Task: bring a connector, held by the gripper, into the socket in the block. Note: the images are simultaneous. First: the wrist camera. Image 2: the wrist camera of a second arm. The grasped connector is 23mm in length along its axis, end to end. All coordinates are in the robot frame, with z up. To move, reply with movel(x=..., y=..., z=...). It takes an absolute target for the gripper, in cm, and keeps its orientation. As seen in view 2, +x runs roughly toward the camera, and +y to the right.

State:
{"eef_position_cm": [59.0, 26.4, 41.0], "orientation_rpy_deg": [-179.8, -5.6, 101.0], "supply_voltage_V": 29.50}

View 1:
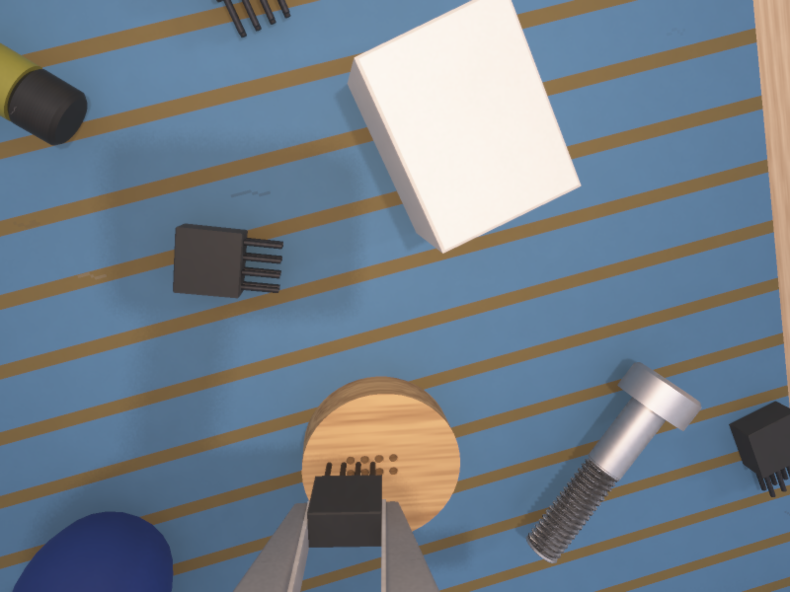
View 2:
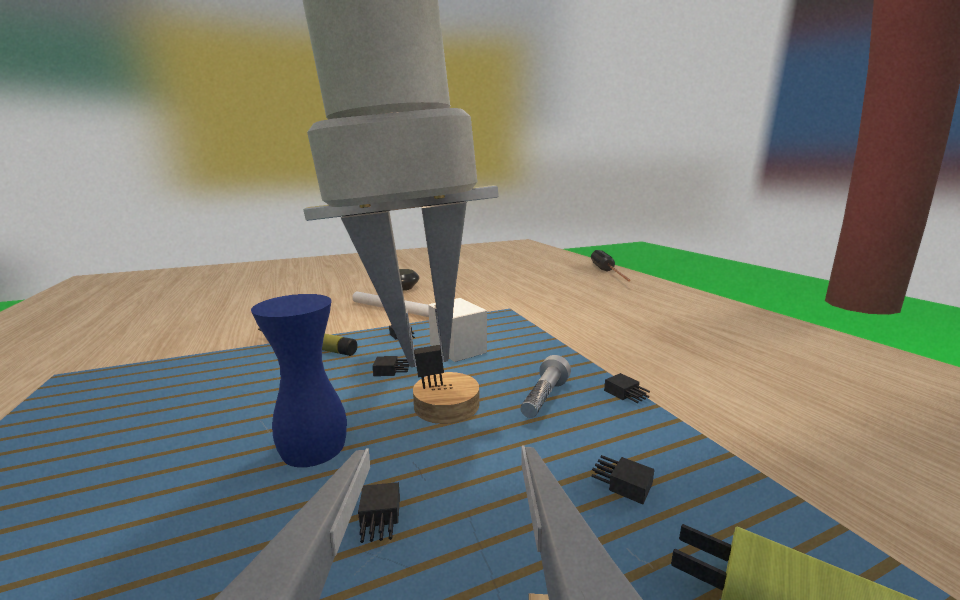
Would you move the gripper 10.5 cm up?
movel(x=59.0, y=26.4, z=51.5)

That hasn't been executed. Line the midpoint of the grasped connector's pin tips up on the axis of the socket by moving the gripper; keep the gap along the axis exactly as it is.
movel(x=58.9, y=26.9, z=41.0)
